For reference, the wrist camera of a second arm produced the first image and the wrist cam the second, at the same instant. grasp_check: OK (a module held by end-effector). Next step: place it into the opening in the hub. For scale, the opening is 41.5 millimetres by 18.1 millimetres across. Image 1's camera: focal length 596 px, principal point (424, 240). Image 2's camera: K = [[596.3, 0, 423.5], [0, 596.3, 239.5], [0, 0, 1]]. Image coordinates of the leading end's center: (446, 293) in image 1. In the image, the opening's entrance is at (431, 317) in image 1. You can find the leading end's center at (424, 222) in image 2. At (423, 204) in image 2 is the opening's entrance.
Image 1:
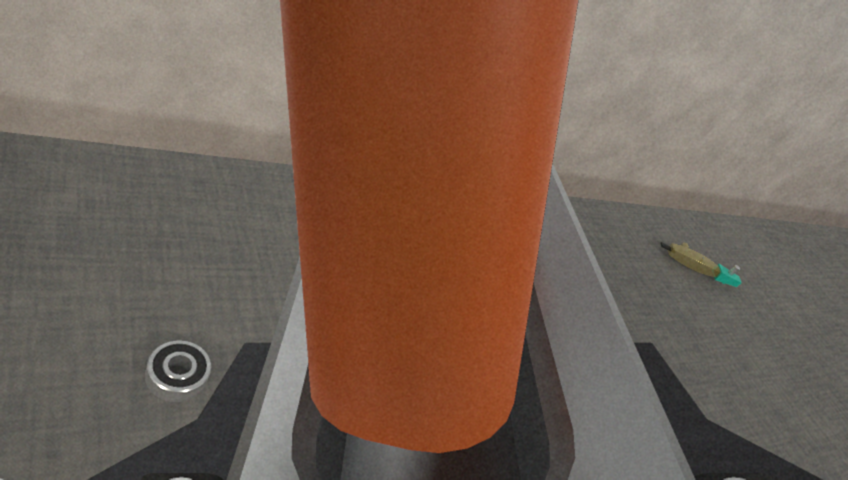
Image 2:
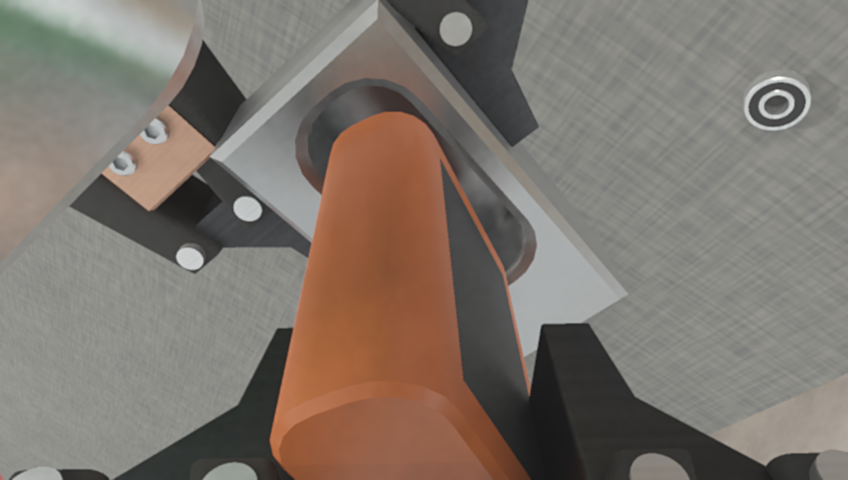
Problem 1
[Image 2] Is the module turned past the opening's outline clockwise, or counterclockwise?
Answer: clockwise
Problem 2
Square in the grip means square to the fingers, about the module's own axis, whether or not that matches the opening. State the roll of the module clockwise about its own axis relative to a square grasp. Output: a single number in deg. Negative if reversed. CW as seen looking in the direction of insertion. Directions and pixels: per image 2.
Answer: -26
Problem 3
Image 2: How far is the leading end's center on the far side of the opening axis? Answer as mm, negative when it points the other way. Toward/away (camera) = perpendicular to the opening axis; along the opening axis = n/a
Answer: +2
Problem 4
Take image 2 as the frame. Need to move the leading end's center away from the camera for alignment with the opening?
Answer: No
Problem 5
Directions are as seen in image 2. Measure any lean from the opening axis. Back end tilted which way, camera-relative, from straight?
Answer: Away from the camera.
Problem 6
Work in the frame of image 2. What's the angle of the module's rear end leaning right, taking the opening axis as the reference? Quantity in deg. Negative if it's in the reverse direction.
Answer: -1
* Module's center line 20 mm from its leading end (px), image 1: (461, 89)
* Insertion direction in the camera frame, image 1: [0.00, 0.85, 0.52]
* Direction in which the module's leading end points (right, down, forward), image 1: [-0.04, 0.86, 0.51]
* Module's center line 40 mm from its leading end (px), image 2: (435, 440)
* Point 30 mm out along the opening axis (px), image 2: (436, 335)
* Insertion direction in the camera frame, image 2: [-0.05, -0.55, 0.83]
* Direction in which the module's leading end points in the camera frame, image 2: [-0.03, -0.58, 0.81]
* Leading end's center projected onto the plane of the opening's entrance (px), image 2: (423, 217)
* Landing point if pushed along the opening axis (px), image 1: (446, 305)
